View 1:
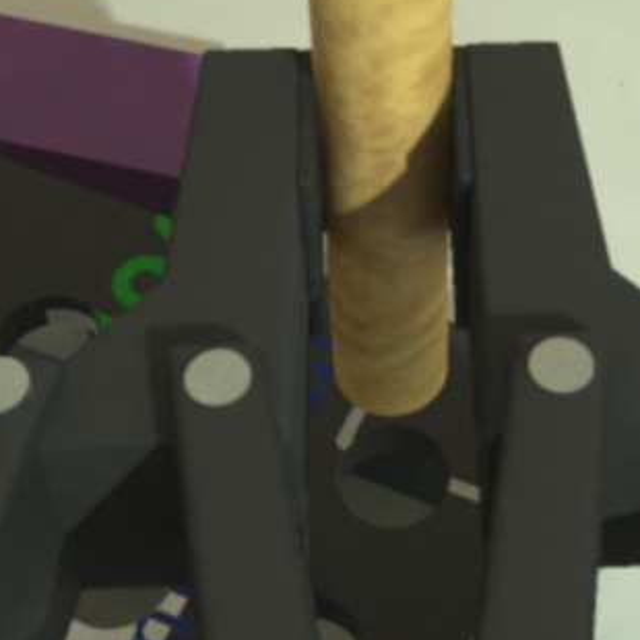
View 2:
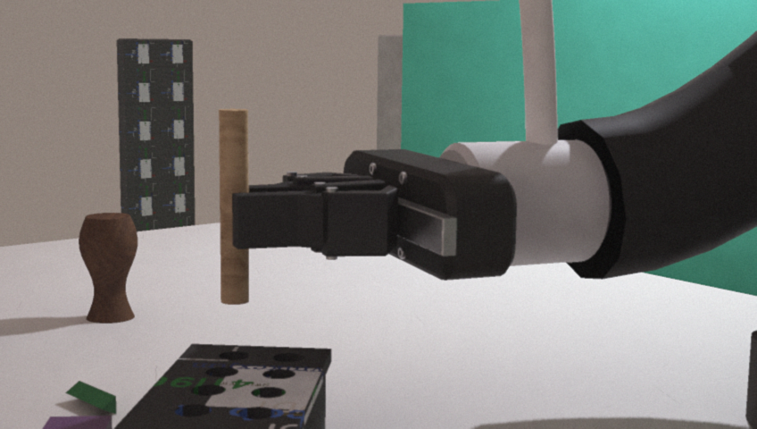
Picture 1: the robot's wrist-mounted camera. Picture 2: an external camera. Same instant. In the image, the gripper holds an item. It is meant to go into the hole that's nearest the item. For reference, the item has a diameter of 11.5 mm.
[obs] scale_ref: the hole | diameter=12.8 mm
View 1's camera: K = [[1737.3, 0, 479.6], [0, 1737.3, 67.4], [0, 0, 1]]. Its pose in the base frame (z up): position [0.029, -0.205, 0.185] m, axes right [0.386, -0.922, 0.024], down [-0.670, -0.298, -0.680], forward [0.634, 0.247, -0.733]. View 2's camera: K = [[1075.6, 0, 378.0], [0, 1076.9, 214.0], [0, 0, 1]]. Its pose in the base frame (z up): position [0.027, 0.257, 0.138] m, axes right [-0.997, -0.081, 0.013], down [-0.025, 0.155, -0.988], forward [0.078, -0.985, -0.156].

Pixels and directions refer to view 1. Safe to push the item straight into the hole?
Yes. It's lined up and straight, so push it straight in.
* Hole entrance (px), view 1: [393, 475]
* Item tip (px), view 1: [390, 366]
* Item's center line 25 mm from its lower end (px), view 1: [386, 215]
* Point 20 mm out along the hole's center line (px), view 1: [391, 376]
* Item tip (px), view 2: [235, 301]
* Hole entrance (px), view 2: [234, 355]
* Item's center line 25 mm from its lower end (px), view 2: [234, 240]
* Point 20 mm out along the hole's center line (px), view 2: [233, 307]
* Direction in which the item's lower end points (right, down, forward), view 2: [-0.01, 0.99, 0.16]
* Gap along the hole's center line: 2.3 cm
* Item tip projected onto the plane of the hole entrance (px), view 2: [235, 355]
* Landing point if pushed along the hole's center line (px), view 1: [393, 479]

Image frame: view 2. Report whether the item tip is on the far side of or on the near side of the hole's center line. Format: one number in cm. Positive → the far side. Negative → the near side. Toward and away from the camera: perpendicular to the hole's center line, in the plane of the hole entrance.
0.0
